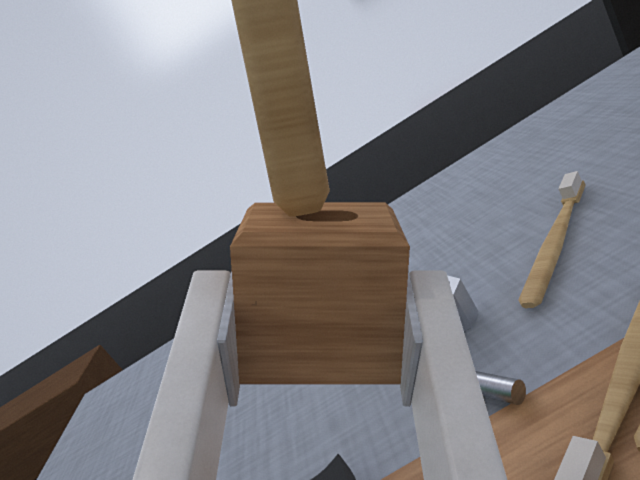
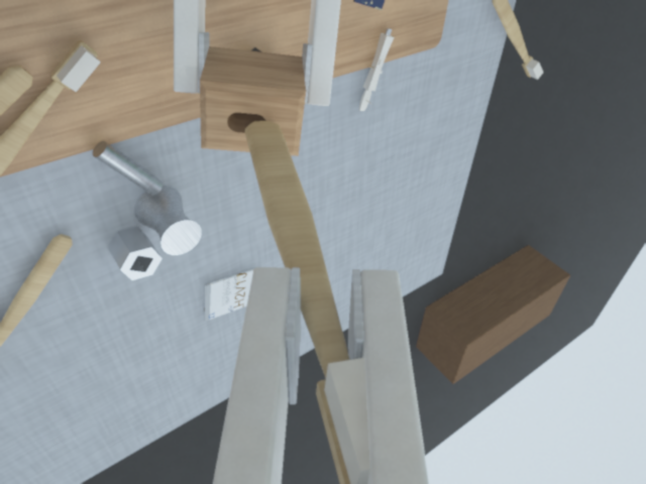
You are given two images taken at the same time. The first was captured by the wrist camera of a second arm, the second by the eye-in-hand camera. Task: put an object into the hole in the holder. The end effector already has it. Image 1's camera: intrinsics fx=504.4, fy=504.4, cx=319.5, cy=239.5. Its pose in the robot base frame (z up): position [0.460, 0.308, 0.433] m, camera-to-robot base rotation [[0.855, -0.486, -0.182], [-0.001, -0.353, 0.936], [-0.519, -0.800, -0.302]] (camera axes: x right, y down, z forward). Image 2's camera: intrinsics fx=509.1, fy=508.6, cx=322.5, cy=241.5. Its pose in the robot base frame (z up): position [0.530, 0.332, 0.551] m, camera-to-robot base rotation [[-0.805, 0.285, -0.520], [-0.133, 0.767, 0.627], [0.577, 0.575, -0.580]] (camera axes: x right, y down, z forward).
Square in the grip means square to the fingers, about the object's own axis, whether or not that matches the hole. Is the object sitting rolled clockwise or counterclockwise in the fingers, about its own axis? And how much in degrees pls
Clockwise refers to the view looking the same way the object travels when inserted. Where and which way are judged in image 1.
4° clockwise

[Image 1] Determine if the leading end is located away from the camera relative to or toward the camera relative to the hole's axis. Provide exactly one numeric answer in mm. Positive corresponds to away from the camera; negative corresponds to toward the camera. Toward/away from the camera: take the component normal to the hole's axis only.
+0.2

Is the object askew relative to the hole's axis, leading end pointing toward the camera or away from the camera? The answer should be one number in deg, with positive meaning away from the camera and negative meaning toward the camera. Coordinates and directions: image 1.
-1

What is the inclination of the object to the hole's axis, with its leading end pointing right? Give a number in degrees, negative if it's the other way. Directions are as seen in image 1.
+10

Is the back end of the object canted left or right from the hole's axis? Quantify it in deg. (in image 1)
10° left

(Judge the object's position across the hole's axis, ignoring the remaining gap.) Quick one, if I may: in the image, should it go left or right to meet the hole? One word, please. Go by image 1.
right

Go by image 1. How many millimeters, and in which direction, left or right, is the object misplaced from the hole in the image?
5.2 mm, left
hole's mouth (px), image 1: (327, 215)
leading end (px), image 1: (304, 212)
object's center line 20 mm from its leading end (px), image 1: (288, 125)
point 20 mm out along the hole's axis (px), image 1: (327, 128)
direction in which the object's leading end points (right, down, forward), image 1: [0.17, 0.93, 0.33]
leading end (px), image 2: (261, 126)
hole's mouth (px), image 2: (247, 123)
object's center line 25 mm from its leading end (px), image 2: (272, 162)
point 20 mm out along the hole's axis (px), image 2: (244, 150)
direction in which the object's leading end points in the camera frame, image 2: [-0.24, -0.65, 0.72]
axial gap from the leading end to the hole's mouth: 0.8 mm
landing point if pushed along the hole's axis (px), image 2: (261, 125)
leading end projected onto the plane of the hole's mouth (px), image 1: (304, 215)
